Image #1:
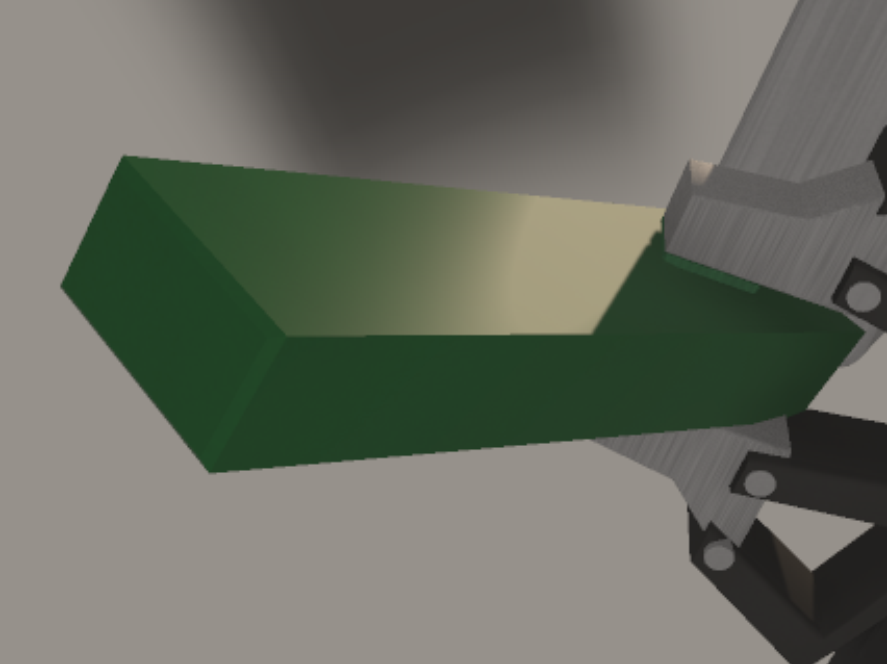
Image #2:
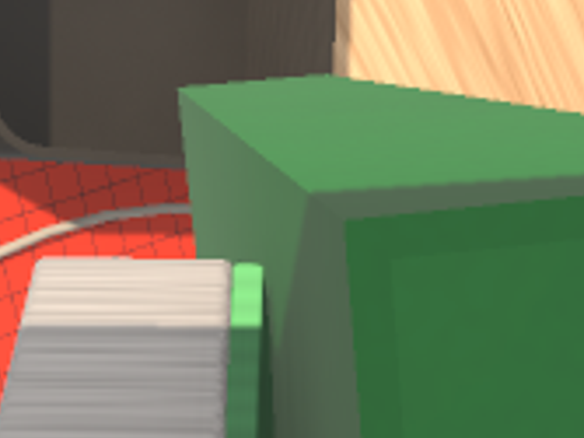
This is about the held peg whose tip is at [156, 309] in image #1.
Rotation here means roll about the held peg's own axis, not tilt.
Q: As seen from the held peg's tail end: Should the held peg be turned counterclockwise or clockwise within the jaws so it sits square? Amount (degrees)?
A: Clockwise, 5°
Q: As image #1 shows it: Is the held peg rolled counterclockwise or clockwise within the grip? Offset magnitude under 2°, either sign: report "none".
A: Clockwise
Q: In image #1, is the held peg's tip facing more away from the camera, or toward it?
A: Toward
